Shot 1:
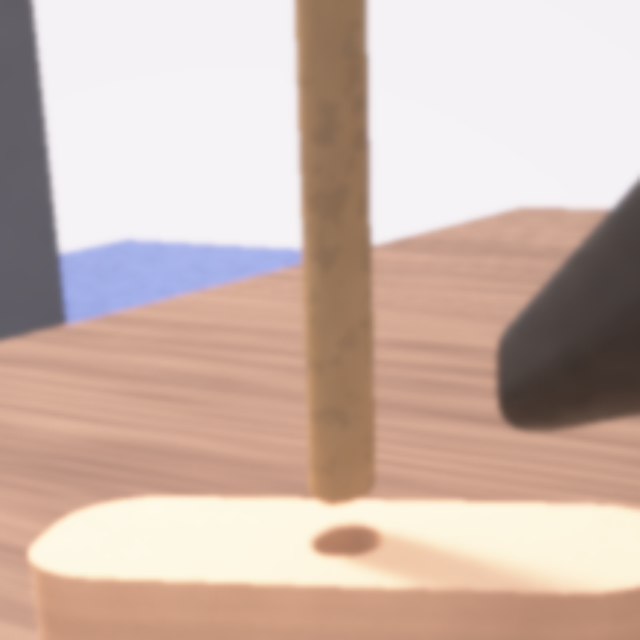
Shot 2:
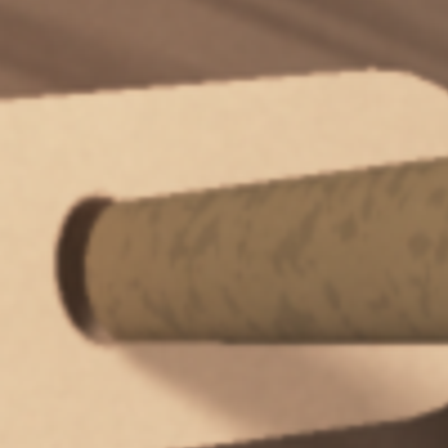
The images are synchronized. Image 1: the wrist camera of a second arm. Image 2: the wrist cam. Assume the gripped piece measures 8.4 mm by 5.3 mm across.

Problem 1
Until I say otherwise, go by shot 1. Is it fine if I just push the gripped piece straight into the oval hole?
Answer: No. Roll the gripped piece 5 degrees anticlockwise, as seen from its back end. Then guide it straight in.

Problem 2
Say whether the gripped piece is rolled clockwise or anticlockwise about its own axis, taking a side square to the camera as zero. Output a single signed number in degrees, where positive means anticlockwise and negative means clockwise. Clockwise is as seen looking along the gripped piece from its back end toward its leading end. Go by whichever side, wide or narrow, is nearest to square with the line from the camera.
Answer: -17

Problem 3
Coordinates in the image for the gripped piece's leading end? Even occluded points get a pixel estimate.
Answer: x=342, y=492

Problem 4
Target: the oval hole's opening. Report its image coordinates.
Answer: x=348, y=538

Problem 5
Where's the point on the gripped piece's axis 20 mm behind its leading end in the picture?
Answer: x=337, y=253

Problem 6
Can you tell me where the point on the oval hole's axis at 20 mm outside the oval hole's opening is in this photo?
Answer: x=338, y=305

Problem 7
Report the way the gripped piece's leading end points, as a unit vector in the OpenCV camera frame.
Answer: [0.05, 0.94, 0.35]

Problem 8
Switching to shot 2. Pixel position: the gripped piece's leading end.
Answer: x=124, y=271

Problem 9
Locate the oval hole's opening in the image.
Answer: x=105, y=271

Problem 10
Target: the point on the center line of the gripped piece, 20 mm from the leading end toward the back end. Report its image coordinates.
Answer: x=263, y=262

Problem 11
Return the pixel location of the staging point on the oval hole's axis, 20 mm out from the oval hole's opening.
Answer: x=231, y=263

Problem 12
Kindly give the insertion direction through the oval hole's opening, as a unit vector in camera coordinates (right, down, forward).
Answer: [-0.36, 0.03, 0.93]

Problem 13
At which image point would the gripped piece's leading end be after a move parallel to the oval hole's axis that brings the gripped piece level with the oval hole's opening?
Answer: x=101, y=273

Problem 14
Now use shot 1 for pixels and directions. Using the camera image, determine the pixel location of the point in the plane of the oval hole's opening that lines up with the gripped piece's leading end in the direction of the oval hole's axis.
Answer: x=344, y=539

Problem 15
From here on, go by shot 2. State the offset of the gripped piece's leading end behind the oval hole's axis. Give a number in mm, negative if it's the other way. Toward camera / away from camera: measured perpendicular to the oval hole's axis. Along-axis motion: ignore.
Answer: -0.3
